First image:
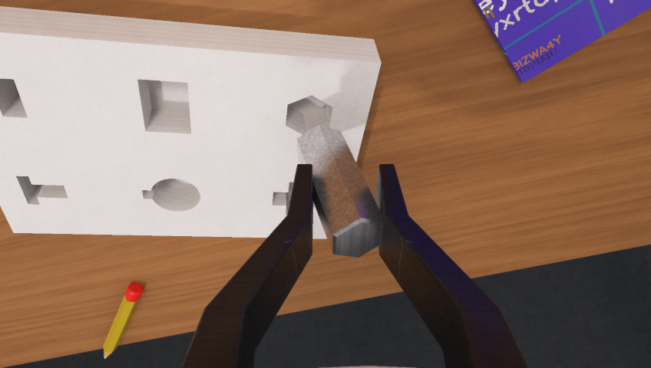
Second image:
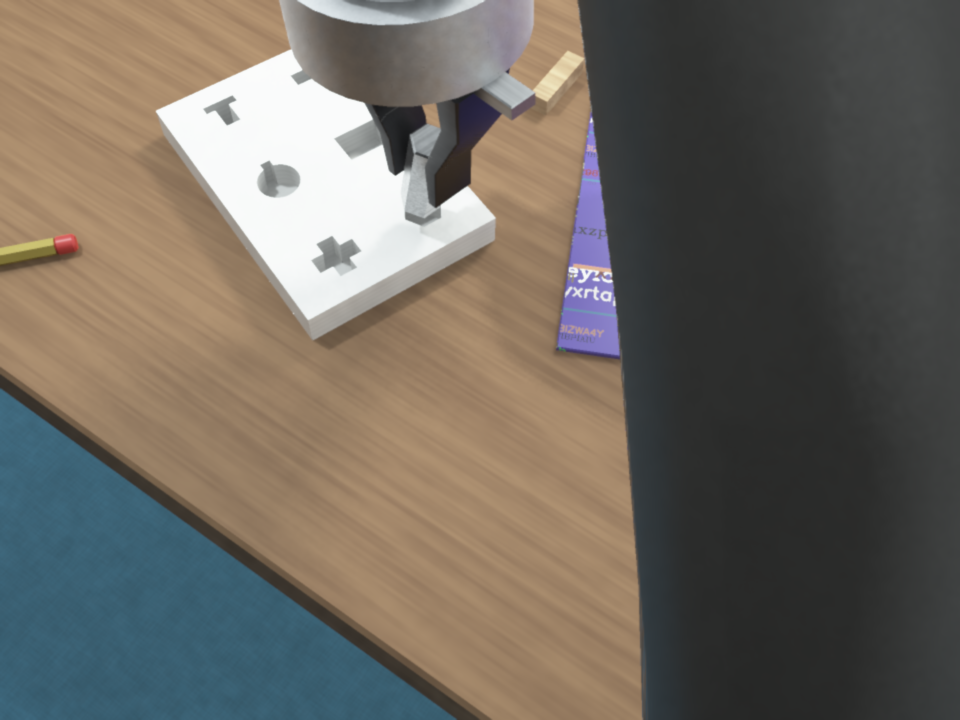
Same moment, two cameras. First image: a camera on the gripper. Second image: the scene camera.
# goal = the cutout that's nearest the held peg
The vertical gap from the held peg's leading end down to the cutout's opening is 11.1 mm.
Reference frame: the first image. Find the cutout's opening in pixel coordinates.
(308, 116)
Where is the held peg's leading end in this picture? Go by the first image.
(318, 143)
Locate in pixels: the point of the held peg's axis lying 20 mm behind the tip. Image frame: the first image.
(335, 182)
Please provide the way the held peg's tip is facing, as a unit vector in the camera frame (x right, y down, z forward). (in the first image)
[-0.28, -0.68, 0.68]
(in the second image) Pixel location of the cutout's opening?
(422, 210)
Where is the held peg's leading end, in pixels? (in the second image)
(420, 200)
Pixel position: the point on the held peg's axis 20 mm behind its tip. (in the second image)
(425, 175)
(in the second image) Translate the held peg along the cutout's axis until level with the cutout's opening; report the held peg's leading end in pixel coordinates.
(420, 217)
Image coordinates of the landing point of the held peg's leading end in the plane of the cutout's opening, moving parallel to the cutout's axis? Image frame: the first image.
(315, 123)
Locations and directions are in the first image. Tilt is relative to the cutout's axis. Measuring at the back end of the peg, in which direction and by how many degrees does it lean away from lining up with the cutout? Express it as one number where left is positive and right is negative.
-11°
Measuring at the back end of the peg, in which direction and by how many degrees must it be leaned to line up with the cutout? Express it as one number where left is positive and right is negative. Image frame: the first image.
+11°
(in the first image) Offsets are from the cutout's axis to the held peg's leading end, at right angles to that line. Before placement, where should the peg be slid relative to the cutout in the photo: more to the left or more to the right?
It should be slid more to the left.
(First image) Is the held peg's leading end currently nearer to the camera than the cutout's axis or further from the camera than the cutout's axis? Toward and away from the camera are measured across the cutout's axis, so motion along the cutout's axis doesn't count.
Further
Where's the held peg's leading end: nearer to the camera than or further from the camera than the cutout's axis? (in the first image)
Further
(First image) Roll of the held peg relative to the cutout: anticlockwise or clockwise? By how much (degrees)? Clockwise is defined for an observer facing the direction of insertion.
8° anticlockwise
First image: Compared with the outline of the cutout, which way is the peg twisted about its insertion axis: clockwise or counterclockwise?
It's twisted counterclockwise.
